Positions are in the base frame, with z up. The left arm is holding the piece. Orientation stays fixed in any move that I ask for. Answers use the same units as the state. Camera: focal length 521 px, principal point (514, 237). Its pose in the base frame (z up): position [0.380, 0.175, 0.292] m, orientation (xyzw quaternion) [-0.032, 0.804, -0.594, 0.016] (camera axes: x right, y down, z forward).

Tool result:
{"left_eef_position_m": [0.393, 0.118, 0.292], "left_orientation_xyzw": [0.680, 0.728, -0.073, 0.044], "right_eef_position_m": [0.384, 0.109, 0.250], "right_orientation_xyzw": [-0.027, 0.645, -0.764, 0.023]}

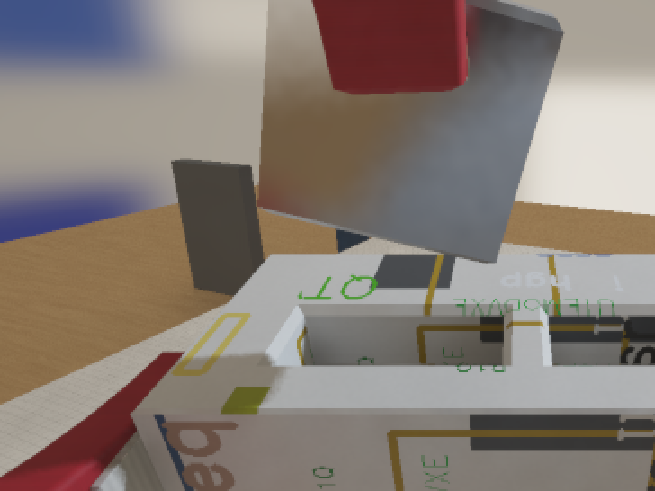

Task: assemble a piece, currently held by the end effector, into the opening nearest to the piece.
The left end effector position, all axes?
[0.393, 0.118, 0.292]

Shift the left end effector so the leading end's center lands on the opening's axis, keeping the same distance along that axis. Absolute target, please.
[0.394, 0.118, 0.292]
